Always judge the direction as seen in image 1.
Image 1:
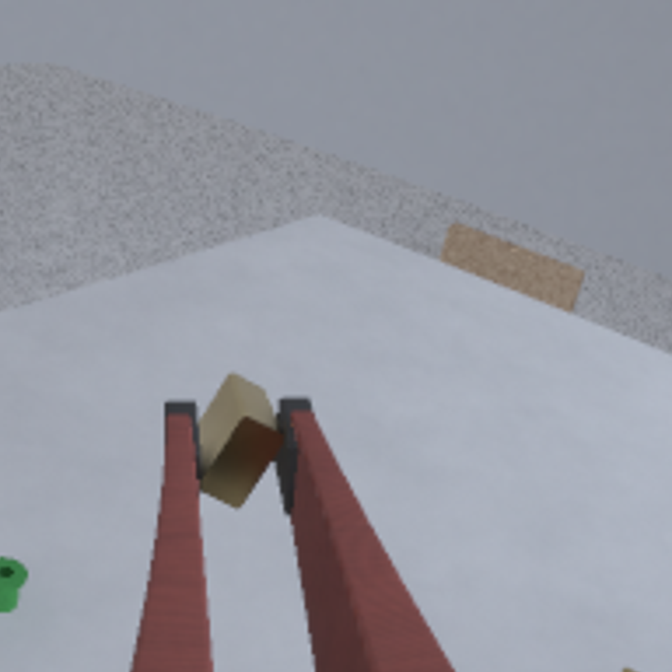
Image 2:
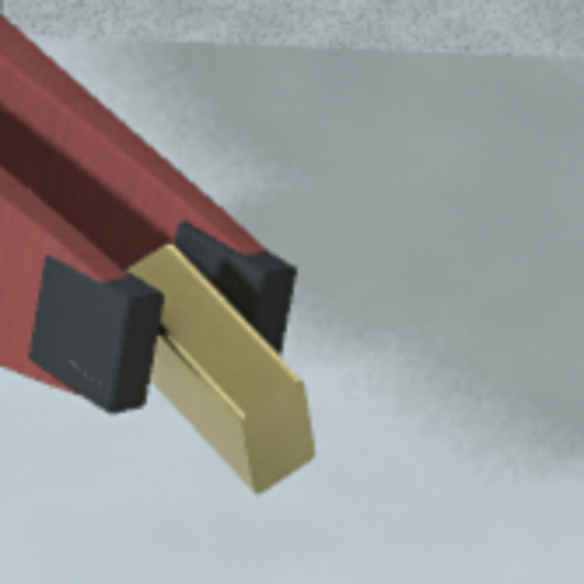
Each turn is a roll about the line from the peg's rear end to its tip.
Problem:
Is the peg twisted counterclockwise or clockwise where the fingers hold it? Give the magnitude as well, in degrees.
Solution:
30 deg clockwise
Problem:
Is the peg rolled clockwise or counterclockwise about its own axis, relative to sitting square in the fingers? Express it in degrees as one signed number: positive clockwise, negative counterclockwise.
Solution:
+30
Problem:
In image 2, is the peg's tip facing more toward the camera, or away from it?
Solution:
toward
